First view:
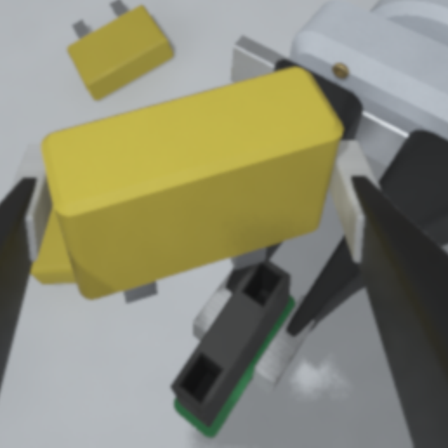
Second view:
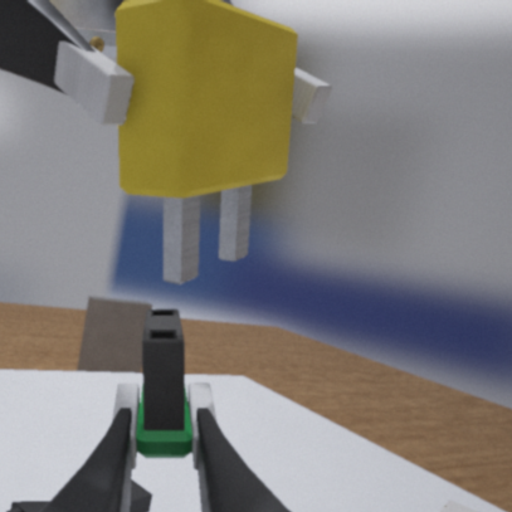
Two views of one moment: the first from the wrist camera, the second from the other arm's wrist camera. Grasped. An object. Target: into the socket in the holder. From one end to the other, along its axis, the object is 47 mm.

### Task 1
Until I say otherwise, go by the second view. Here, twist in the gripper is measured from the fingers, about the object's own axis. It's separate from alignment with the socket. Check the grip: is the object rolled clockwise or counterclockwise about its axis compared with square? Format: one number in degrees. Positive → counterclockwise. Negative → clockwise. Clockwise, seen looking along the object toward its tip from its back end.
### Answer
18

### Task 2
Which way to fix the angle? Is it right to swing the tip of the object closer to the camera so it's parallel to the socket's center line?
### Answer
Yes

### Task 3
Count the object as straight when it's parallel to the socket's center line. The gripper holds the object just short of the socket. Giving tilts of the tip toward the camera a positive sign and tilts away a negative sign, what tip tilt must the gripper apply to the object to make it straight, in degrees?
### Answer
+9°

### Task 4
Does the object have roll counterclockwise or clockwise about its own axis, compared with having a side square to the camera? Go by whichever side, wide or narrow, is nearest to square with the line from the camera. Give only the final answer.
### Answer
Clockwise

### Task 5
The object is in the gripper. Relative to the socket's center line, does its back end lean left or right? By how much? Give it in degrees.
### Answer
1° right

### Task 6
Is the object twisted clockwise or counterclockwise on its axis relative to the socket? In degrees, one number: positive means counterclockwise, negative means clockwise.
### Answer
-35

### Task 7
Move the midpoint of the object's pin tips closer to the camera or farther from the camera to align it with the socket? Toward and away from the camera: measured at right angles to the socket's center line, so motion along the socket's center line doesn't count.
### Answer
Farther
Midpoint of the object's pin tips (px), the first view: (193, 273)
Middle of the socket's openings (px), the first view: (232, 329)
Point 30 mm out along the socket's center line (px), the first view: (225, 283)
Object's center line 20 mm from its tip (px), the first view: (192, 222)
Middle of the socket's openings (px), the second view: (162, 322)
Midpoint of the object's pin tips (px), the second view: (209, 268)
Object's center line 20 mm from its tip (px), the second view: (212, 170)
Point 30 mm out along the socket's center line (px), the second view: (161, 183)
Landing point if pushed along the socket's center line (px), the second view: (208, 323)
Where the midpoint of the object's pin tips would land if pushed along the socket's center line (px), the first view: (198, 292)
